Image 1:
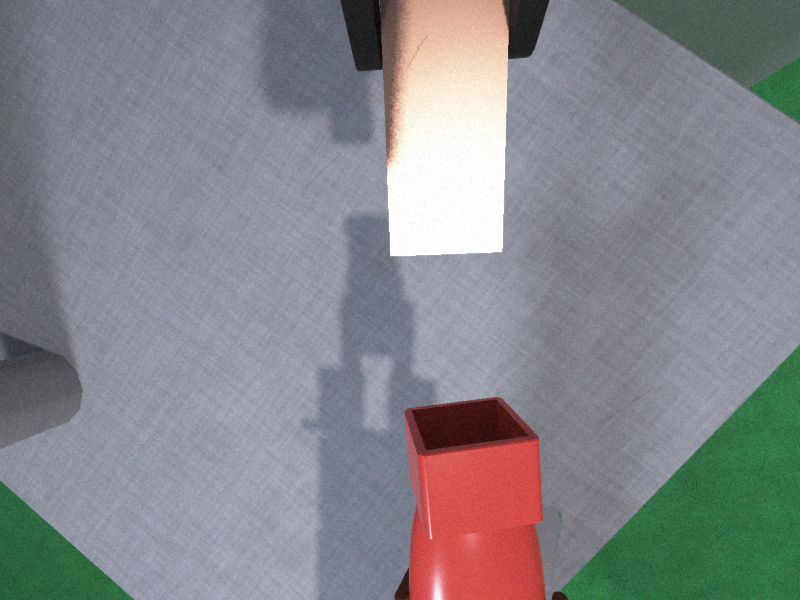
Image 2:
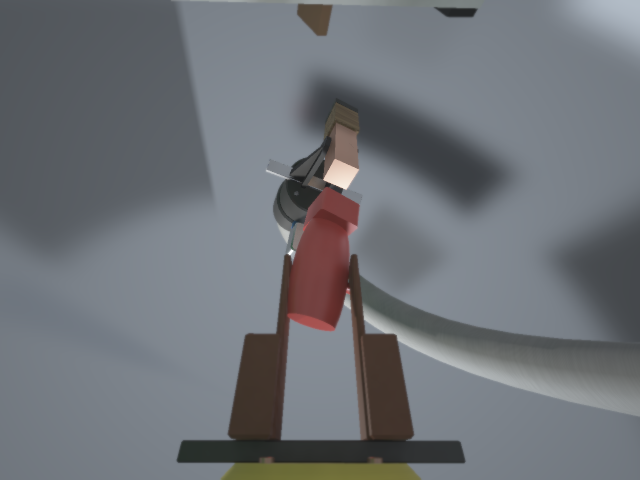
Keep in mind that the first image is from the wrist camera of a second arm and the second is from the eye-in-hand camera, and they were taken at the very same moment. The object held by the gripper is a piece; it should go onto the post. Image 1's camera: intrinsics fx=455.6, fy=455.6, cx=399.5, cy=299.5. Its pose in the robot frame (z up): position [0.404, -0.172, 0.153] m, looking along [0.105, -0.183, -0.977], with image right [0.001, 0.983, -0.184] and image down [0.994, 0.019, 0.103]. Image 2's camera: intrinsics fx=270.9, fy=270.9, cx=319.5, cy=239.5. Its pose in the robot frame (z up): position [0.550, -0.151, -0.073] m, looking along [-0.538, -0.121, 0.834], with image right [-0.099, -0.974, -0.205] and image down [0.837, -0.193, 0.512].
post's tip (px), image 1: [440, 244]
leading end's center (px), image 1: [465, 421]
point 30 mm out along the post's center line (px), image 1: [442, 384]
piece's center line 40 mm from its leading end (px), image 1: [477, 585]
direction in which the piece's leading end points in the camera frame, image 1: [-0.09, -0.99, -0.14]
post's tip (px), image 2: [340, 174]
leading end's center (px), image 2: [333, 206]
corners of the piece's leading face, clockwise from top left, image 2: [326, 185], [361, 204], [339, 225], [307, 208]
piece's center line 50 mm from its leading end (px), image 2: [320, 276]
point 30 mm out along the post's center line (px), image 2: [340, 200]
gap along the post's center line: 39.5 mm
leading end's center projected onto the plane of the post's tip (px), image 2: [334, 172]
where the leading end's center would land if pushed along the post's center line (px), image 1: [466, 243]
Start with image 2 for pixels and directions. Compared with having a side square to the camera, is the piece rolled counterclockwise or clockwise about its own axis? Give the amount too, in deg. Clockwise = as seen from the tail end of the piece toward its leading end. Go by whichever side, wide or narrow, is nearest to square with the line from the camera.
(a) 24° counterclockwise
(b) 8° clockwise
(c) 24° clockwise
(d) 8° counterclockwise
c
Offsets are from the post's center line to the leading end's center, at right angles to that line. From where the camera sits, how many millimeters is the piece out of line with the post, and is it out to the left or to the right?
4.4 mm, to the left
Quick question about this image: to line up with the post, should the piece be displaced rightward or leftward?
It should be displaced rightward.
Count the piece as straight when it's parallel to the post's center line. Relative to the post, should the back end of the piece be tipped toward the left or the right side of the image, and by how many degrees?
Toward the right side, 6 degrees
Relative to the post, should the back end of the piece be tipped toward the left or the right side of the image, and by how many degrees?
Toward the right side, 6 degrees
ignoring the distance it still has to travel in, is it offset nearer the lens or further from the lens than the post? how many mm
nearer the lens, 2.3 mm
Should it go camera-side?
No.
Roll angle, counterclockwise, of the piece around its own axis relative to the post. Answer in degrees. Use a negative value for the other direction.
-6
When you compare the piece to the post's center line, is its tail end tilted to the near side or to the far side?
far side
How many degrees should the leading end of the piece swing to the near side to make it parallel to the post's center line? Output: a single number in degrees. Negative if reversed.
-6
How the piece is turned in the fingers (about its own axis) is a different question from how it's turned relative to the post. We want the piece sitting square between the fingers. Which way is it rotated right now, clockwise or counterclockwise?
Right now it's rotated clockwise, by 29°.
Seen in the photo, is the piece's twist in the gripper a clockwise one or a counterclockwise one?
It's a clockwise twist.
